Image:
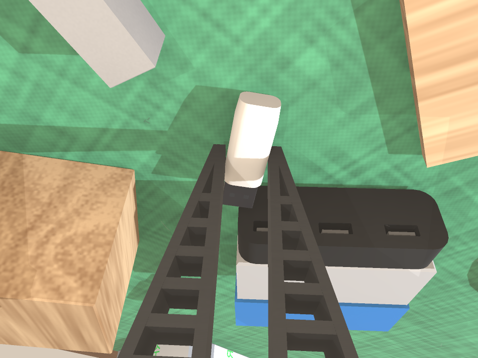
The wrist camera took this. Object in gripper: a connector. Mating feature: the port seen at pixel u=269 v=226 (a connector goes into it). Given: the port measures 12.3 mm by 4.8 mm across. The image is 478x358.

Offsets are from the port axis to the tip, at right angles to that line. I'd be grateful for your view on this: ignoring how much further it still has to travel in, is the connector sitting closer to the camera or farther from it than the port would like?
farther

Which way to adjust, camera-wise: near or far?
Near.

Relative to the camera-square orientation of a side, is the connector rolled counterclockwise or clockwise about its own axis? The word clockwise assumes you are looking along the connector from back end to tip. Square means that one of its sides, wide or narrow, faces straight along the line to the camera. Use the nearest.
counterclockwise

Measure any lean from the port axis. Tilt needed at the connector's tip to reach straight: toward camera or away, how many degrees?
Away, 10.9°

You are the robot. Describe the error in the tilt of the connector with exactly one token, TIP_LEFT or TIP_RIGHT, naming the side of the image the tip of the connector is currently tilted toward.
TIP_LEFT

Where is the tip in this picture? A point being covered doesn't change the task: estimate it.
[236, 202]

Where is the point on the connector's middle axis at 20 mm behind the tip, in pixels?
[246, 162]

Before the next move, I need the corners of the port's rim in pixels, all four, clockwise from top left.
[253, 220], [286, 221], [286, 232], [253, 231]

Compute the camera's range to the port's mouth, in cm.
13.9 cm

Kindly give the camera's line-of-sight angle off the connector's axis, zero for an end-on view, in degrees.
46.9

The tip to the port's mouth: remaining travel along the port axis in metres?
0.0026 m

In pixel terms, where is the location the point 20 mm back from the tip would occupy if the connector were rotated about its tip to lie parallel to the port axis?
[235, 168]

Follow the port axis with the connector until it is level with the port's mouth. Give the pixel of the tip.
[236, 206]
